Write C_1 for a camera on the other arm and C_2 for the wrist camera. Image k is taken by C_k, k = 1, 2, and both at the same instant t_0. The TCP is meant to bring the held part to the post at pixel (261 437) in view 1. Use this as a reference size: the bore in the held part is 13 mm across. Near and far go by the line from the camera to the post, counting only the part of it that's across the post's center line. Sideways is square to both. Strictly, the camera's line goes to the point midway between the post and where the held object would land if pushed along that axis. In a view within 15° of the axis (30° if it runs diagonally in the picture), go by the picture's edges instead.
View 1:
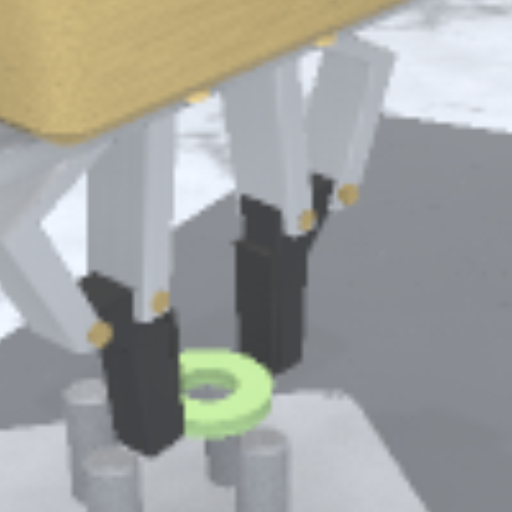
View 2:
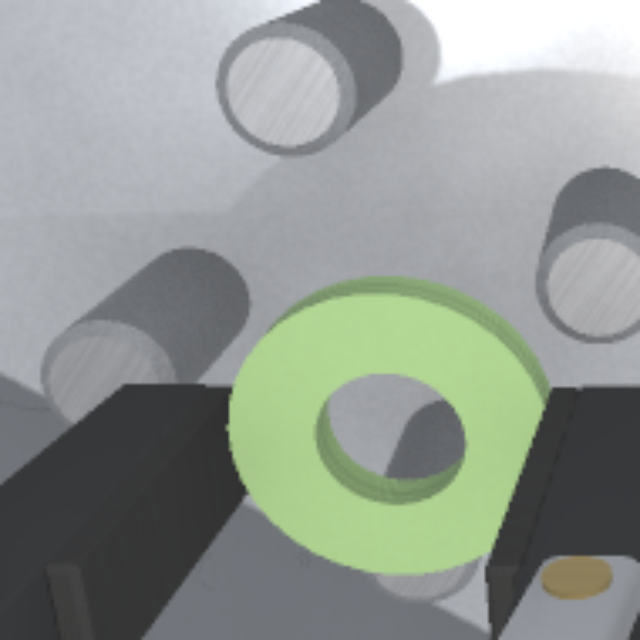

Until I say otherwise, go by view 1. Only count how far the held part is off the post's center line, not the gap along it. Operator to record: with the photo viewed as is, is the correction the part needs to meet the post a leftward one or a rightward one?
Rightward
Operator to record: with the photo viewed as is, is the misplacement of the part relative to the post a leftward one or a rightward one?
Leftward
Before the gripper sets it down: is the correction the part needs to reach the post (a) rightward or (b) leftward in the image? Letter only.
a
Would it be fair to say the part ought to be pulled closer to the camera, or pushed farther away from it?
pulled
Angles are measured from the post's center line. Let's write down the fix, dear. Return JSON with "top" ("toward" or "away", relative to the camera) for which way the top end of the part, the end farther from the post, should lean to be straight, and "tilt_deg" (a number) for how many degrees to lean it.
{"top": "away", "tilt_deg": 6.5}
